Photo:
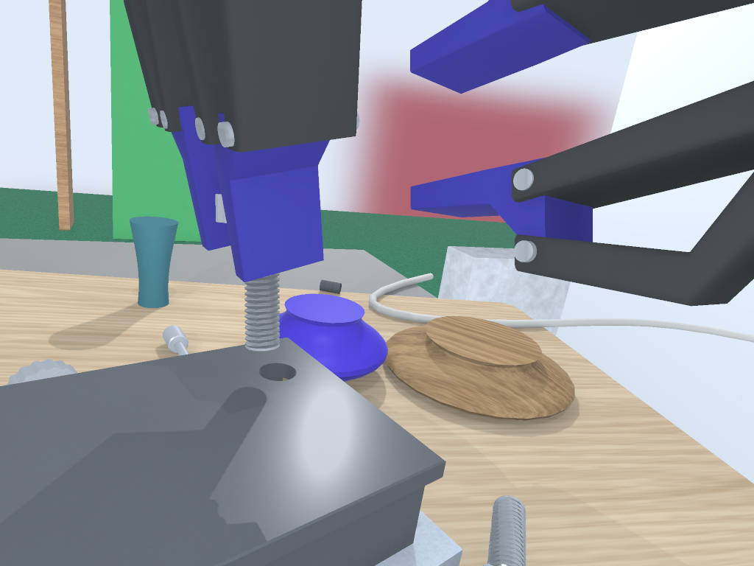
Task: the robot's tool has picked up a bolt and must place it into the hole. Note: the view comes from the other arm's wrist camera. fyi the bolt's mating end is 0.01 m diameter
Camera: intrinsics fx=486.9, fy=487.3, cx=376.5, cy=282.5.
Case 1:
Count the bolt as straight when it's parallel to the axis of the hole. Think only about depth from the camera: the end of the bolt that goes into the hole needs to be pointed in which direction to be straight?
Away from the camera

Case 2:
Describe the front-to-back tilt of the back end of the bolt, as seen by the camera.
Leaning away from the camera

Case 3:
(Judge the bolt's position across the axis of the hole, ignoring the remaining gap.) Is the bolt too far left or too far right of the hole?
left

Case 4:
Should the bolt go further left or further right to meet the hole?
right

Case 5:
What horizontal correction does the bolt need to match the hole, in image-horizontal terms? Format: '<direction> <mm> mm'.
right 4.9 mm

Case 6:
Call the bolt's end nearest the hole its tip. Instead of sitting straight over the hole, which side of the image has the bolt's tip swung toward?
Right

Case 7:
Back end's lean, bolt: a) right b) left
b

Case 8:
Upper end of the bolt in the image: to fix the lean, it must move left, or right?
right

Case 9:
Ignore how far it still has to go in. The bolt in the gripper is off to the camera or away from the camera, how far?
To the camera, 2.5 mm.

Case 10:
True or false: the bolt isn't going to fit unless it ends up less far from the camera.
False

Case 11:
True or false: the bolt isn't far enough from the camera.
True
